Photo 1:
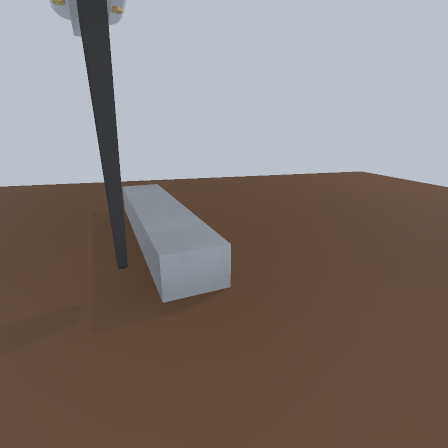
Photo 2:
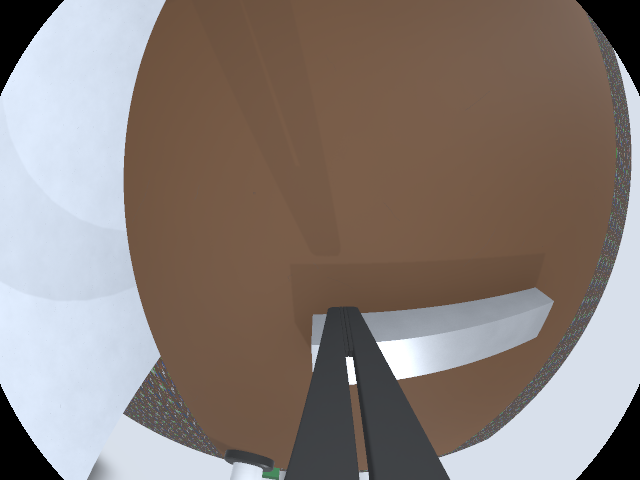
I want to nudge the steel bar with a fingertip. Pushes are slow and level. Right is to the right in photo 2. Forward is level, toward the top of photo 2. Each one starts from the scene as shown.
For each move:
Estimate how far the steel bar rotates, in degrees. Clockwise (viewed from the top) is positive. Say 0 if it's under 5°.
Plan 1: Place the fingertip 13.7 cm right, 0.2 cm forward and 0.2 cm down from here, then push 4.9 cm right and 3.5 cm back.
9
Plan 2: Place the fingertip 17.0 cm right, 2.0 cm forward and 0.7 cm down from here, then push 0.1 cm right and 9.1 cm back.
26
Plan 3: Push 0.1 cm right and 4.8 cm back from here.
-15
